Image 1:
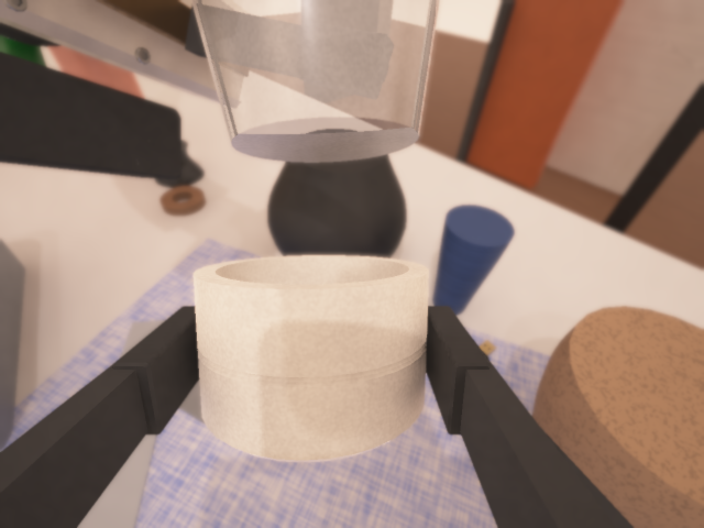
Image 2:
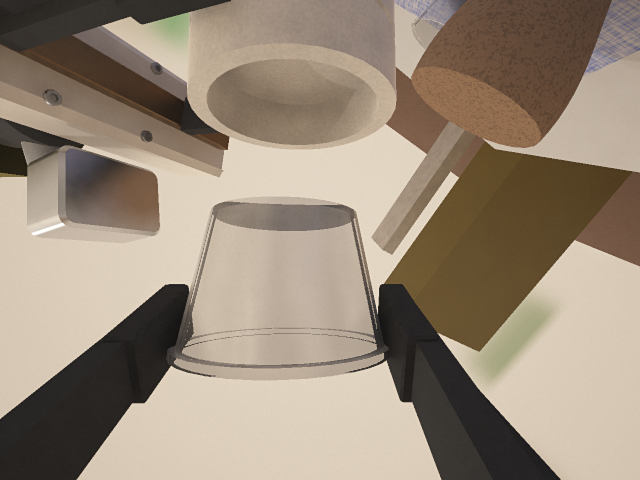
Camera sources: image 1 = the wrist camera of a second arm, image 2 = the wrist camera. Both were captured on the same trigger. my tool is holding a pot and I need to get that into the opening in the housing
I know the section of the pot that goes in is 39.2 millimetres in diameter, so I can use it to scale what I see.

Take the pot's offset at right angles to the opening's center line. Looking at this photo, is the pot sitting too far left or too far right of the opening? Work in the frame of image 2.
It's sitting too far left.

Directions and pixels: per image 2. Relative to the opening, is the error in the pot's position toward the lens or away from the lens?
Away from the lens

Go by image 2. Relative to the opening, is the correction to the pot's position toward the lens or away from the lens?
Toward the lens

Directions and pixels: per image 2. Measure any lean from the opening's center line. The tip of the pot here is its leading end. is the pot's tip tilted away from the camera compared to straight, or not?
yes

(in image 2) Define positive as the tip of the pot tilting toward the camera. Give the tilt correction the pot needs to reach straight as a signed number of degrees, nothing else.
3
